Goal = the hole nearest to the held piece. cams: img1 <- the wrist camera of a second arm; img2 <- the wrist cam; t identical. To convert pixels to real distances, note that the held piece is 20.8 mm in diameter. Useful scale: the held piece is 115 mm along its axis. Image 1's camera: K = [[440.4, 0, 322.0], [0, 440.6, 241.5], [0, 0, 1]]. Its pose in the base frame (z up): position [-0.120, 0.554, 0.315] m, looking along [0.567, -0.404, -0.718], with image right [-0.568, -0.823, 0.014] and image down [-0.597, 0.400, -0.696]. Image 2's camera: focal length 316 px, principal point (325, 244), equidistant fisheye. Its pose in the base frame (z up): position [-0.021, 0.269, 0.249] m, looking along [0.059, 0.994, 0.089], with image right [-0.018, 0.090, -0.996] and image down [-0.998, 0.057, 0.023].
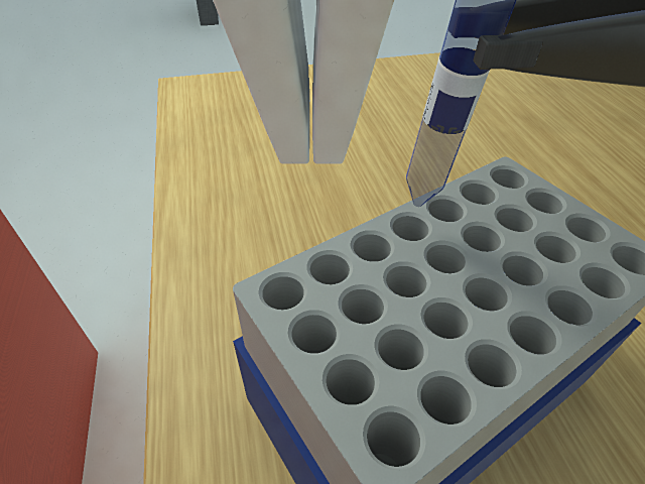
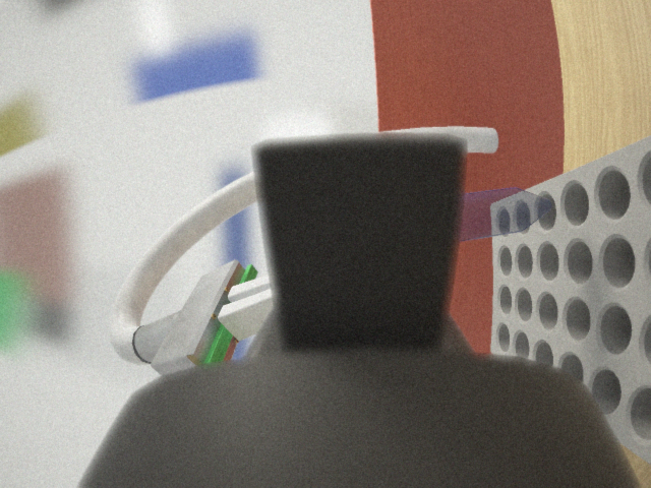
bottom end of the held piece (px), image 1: (417, 203)
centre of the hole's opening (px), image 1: (411, 226)
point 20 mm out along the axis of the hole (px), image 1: (416, 200)
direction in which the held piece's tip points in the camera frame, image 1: [-0.05, 0.60, 0.80]
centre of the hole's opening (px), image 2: (573, 204)
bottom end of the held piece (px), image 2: (548, 204)
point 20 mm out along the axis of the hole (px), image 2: (544, 203)
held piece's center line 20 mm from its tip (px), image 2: (515, 209)
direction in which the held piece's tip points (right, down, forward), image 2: [0.98, -0.15, -0.12]
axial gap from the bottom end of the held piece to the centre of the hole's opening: 17.7 mm
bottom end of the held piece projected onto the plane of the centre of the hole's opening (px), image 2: (574, 205)
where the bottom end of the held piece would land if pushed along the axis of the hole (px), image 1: (412, 226)

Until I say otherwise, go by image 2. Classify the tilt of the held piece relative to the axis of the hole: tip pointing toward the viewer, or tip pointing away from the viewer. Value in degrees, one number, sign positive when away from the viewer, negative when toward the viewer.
-1

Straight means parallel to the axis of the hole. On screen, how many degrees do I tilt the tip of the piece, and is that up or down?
7°, down

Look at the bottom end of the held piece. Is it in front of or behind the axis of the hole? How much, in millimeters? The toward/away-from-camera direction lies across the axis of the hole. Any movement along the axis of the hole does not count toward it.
0.8 mm in front
